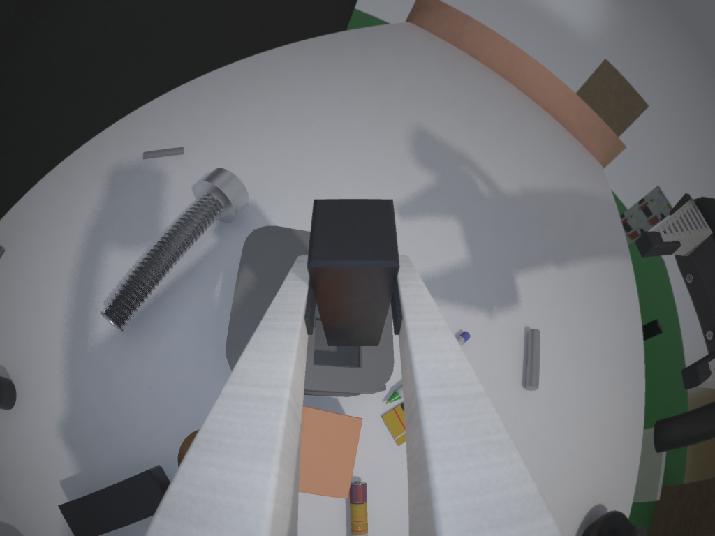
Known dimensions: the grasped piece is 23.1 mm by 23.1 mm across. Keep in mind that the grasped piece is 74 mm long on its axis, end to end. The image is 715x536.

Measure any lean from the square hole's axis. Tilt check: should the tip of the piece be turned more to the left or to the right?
left
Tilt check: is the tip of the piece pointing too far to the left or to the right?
right
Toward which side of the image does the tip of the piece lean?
Right
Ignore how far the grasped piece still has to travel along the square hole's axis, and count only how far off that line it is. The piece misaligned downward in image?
No
